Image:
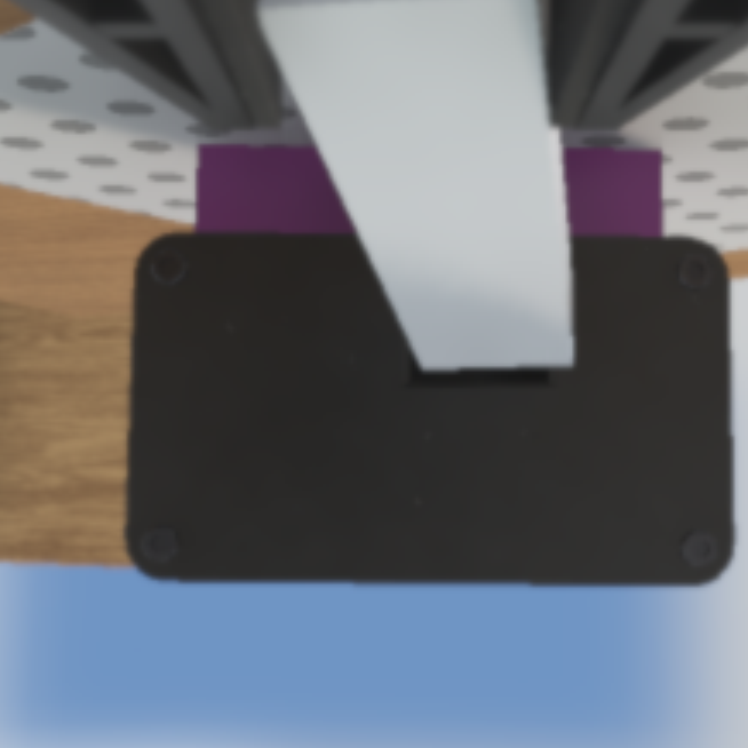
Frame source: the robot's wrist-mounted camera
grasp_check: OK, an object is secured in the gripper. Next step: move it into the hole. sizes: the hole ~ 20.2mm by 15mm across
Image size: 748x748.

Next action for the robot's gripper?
Swing the object's tail end 8.4 degrees right and 11.8 degrees toward the bottom of the picture, pivoting on its tip. Shift the object 1.6 mm left. Then push it straight in.
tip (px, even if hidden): (497, 316)
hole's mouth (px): (479, 329)
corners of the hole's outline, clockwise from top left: (410, 277), (549, 278), (550, 381), (409, 380)
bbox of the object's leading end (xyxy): [428, 268, 567, 365]
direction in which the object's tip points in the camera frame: [0.15, 0.32, 0.94]
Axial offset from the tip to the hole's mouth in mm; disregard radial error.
Unclear when looking along the axis: probably 5 to 24 mm. A side view would help.
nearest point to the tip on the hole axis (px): (485, 315)
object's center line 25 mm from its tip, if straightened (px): (511, 285)
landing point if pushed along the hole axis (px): (491, 329)
